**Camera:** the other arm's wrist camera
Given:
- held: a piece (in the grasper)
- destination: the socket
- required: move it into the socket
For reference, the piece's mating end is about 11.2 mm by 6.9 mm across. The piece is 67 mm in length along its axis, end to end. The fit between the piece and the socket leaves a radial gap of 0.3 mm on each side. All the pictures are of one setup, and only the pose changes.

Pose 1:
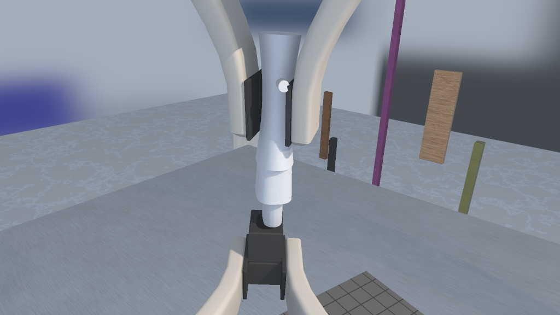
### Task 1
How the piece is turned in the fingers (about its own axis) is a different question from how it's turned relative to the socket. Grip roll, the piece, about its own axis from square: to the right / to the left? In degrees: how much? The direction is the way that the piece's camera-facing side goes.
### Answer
26.8 deg right
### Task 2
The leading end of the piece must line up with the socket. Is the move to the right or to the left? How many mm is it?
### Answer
2 mm left
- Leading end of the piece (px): (271, 219)
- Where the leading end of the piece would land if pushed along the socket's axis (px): (271, 221)

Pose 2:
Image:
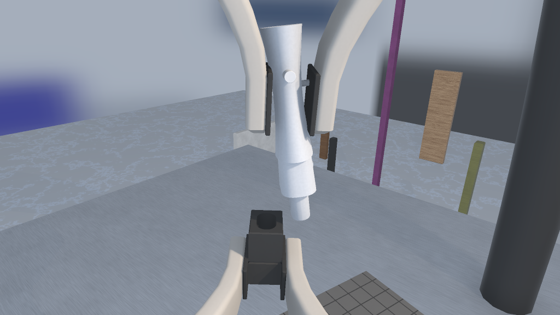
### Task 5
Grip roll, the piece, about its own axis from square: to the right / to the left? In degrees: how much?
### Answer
0.1 deg left
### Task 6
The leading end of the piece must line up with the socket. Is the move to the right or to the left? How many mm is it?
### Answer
13 mm left
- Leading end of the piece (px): (300, 213)
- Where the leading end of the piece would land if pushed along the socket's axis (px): (299, 221)

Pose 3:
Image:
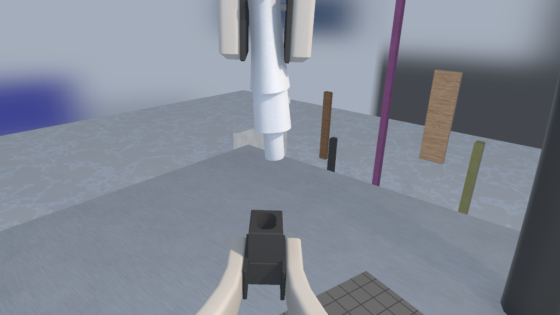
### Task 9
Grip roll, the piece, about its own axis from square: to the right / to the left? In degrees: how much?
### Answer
0.1 deg right
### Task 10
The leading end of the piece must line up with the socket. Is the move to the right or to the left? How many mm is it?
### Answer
2 mm left
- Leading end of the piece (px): (274, 154)
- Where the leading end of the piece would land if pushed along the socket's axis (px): (272, 218)

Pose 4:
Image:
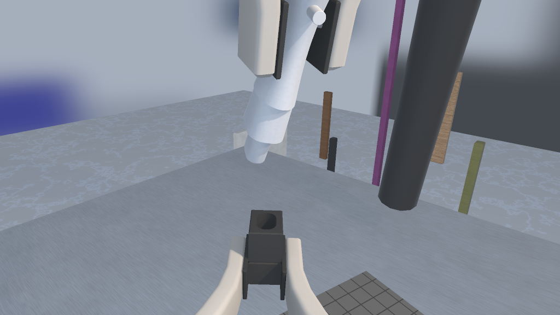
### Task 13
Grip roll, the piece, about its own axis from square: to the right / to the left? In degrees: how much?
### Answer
12.0 deg left
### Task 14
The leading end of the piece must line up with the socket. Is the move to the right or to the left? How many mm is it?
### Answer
5 mm right
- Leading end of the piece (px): (253, 153)
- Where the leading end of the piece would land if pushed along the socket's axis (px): (252, 219)

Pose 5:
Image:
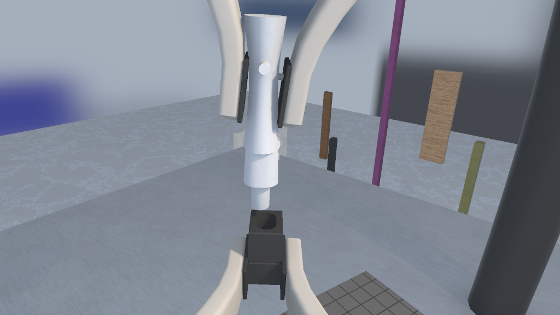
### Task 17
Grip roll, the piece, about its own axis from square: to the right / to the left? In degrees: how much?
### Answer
0.4 deg right
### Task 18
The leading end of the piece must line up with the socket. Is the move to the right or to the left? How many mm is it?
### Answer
3 mm right
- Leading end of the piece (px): (260, 202)
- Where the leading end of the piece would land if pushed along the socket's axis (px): (259, 215)

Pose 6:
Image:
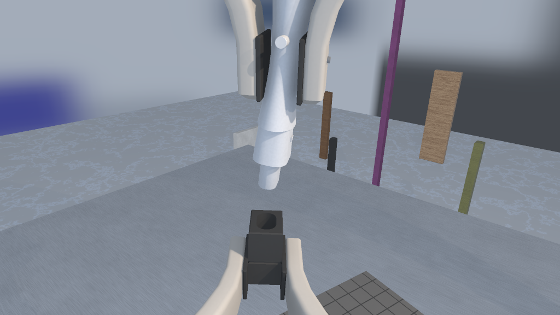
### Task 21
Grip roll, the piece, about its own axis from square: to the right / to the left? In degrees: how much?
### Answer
0.1 deg left
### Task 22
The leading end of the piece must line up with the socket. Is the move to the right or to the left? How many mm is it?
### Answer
0 mm
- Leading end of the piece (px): (268, 182)
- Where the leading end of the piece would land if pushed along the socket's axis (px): (267, 213)

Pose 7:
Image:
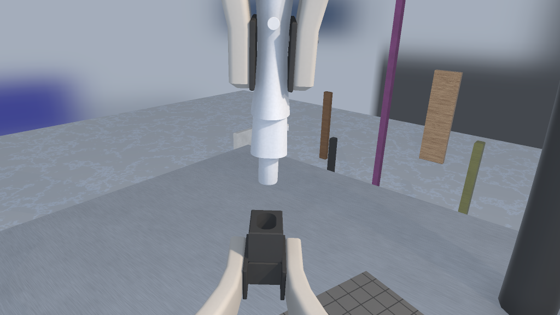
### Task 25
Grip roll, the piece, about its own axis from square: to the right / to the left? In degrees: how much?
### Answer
0.0 deg
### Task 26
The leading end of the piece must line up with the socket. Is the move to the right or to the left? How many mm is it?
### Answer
0 mm
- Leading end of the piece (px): (267, 178)
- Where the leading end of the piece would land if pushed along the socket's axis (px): (266, 220)

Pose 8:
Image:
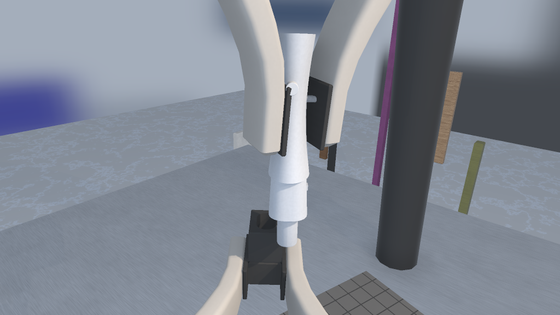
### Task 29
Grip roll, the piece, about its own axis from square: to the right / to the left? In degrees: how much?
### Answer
29.8 deg left
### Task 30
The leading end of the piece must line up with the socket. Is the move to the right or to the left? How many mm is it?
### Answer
8 mm left
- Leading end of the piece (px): (286, 238)
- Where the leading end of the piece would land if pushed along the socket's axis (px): (286, 241)
